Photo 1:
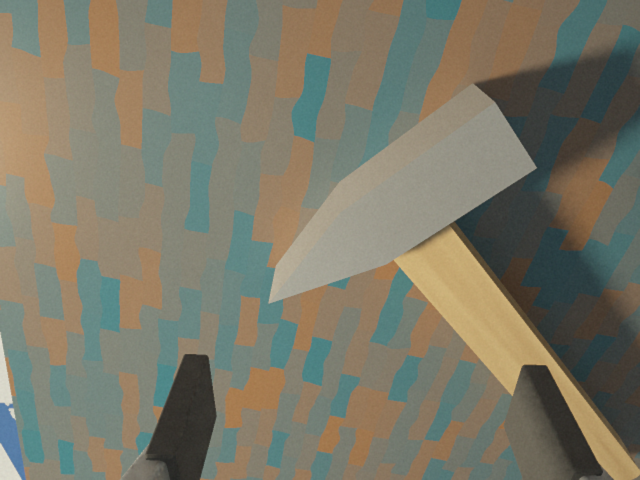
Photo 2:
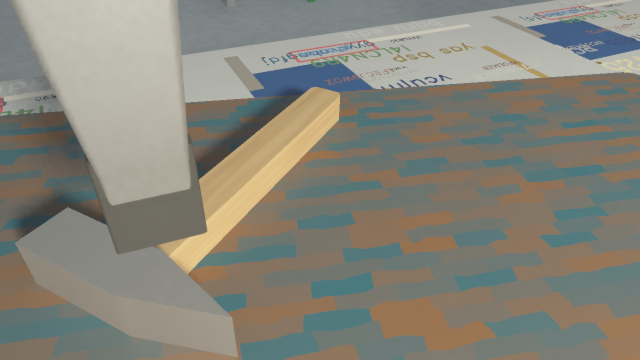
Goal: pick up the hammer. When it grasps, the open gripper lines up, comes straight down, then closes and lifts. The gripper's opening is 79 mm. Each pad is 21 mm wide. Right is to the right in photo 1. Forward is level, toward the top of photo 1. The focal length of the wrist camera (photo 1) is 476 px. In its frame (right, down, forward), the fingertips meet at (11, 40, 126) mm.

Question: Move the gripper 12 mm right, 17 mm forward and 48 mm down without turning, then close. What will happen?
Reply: The fingers miss it, and close on air.

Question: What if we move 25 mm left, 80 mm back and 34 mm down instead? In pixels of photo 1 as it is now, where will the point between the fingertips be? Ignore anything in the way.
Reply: (288, 463)

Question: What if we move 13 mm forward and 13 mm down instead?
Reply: (361, 320)
